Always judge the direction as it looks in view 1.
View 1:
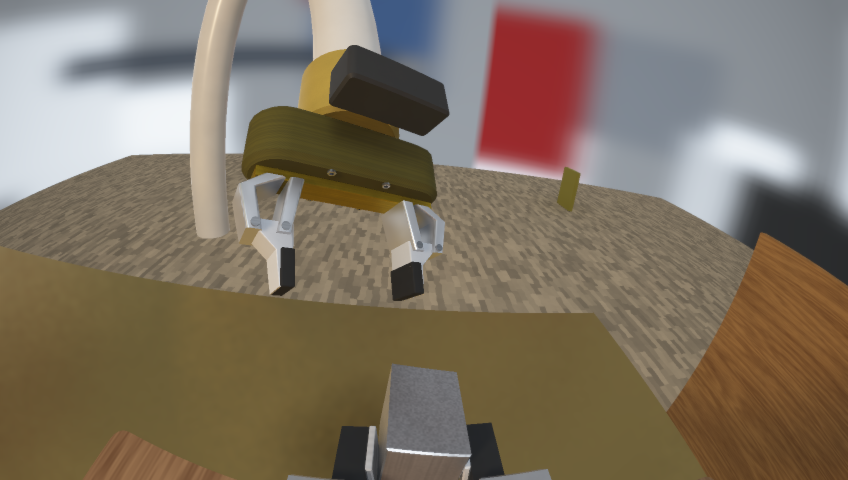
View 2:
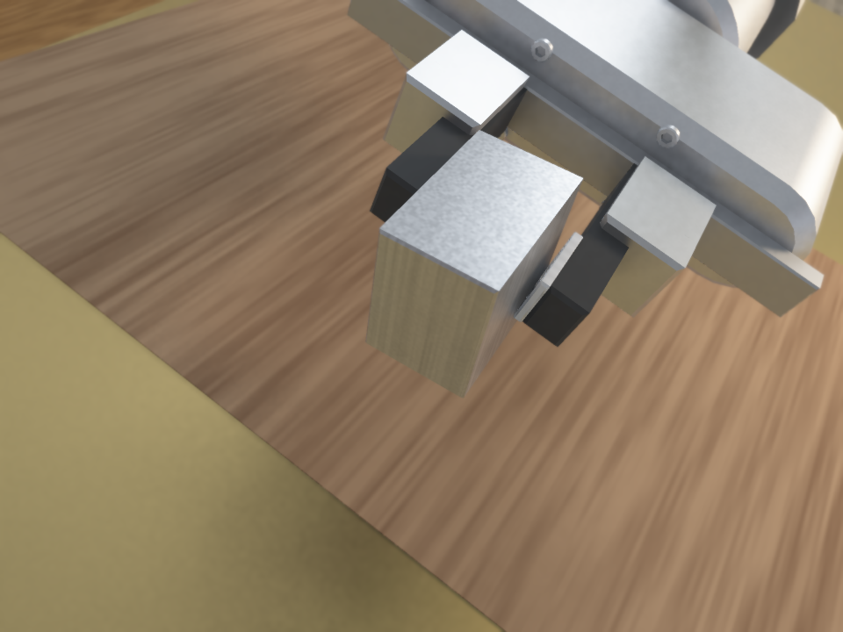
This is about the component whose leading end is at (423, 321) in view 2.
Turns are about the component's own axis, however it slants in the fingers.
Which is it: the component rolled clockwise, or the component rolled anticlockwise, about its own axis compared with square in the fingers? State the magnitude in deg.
12° clockwise
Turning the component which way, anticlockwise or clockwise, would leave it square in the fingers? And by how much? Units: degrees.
12° anticlockwise
